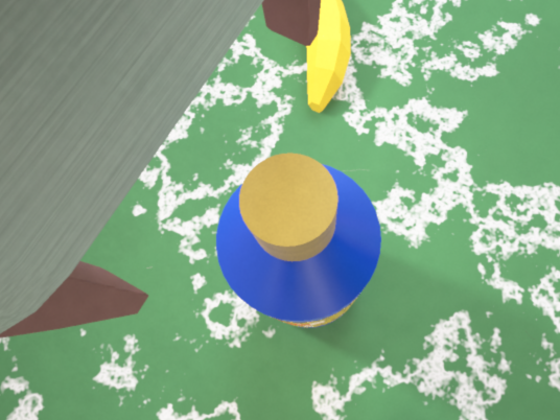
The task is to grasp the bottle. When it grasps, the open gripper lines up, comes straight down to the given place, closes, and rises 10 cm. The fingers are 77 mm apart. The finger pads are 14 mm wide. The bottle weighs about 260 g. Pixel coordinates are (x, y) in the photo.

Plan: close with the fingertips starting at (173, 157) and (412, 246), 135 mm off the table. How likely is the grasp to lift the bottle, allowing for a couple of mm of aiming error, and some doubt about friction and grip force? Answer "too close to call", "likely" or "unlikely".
likely
